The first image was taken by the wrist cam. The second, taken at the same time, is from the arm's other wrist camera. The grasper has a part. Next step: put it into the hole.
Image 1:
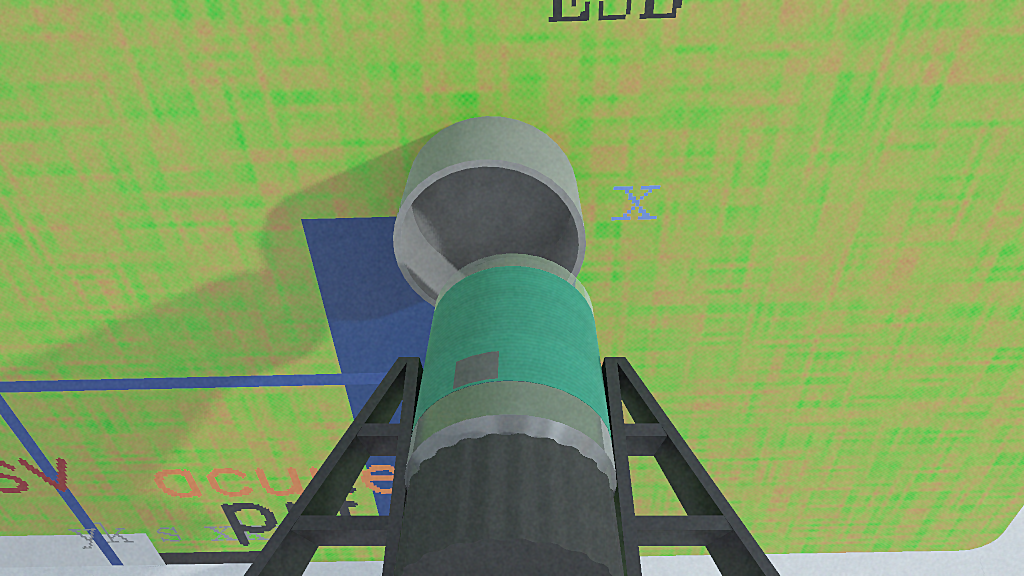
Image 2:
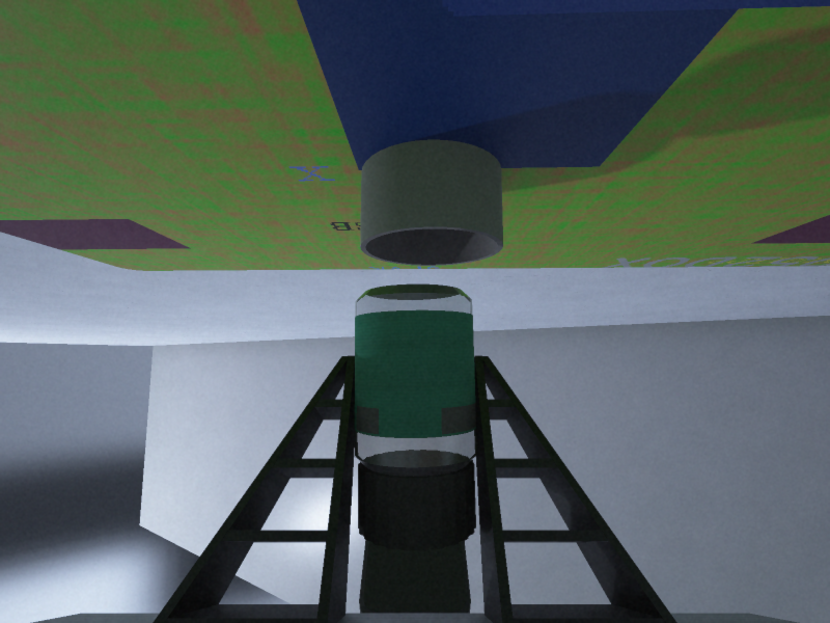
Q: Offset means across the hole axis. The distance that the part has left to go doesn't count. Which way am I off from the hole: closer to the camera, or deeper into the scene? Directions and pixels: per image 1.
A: Deeper into the scene.
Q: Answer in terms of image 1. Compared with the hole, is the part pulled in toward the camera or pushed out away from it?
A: Pushed out
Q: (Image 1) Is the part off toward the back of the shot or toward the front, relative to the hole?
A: Toward the back
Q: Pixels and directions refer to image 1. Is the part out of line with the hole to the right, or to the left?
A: right
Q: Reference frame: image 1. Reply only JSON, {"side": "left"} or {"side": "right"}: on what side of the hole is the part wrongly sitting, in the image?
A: {"side": "right"}
